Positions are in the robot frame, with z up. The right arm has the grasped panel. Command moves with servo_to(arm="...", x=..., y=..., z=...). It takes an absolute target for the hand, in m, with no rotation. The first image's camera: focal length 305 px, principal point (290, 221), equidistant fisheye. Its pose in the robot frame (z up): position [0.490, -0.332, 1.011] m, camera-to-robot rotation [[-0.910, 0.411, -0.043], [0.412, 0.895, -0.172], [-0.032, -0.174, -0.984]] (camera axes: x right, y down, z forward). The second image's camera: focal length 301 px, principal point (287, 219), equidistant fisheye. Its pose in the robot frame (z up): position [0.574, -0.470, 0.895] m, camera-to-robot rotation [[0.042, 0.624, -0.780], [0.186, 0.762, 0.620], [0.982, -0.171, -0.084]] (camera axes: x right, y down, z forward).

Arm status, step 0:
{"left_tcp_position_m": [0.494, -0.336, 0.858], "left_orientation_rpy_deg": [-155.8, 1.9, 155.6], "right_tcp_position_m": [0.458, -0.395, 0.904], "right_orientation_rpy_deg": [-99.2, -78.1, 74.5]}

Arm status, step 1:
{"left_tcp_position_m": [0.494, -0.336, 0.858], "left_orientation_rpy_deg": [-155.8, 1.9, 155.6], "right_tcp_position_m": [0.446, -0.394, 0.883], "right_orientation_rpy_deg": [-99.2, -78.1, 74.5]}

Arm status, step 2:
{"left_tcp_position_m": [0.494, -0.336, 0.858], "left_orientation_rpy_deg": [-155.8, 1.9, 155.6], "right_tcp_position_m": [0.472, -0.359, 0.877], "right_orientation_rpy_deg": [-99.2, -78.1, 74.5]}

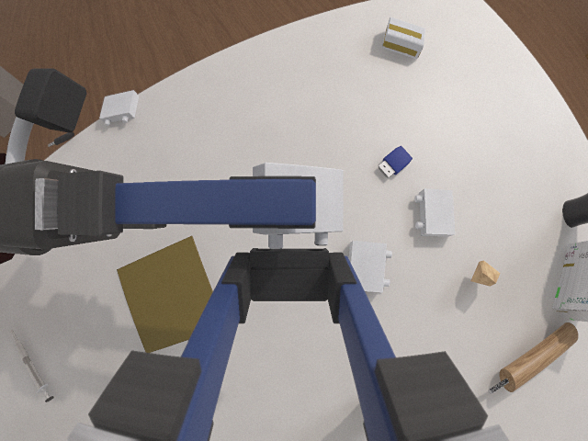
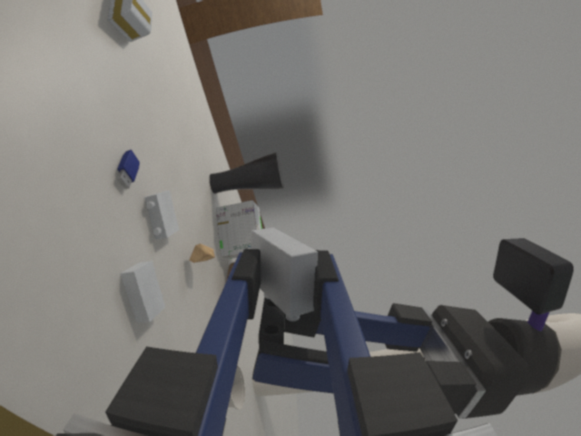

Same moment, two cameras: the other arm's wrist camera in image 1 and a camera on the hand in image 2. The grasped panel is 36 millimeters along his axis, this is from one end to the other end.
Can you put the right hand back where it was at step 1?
servo_to(arm="right", x=0.446, y=-0.394, z=0.883)

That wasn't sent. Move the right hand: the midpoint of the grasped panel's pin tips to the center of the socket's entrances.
servo_to(arm="right", x=0.477, y=-0.360, z=0.873)

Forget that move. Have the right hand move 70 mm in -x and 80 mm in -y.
servo_to(arm="right", x=0.402, y=-0.439, z=0.877)
